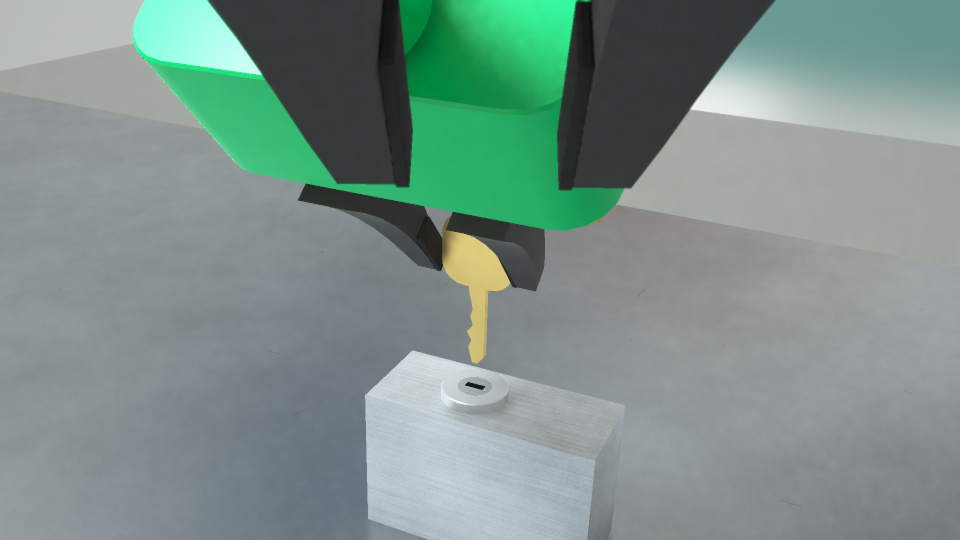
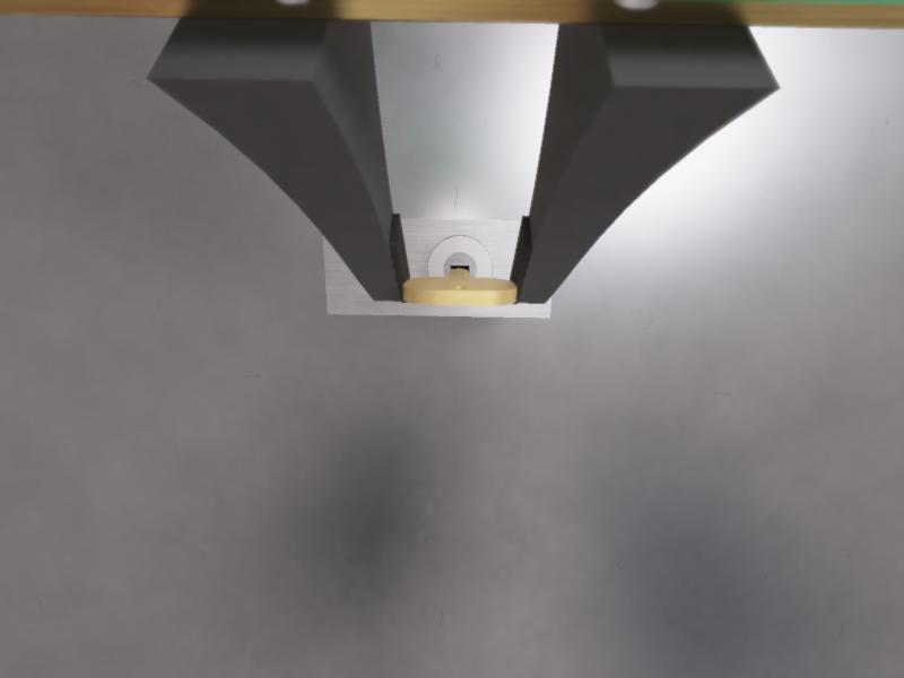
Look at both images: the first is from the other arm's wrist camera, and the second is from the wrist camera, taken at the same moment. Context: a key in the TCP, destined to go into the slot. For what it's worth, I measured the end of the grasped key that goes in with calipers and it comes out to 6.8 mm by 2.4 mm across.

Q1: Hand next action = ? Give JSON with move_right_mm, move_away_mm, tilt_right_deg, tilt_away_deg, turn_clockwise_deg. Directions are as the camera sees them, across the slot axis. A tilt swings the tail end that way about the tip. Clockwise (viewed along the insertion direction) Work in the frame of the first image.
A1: {"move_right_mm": 0.0, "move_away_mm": 0.0, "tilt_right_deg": 0, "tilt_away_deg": 0, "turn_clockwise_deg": 0}
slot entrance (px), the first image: (474, 386)
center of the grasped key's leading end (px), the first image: (475, 361)
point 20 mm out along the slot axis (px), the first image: (476, 339)
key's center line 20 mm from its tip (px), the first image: (477, 313)
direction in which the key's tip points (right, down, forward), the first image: [-0.03, 0.91, 0.41]
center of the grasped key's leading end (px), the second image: (460, 272)
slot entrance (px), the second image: (460, 269)
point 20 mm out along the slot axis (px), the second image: (459, 274)
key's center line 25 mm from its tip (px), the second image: (459, 280)
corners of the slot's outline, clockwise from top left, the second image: (450, 265), (469, 265), (469, 273), (450, 272)
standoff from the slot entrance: 10.6 mm
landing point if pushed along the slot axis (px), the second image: (460, 269)
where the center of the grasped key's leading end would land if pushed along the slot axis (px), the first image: (474, 386)
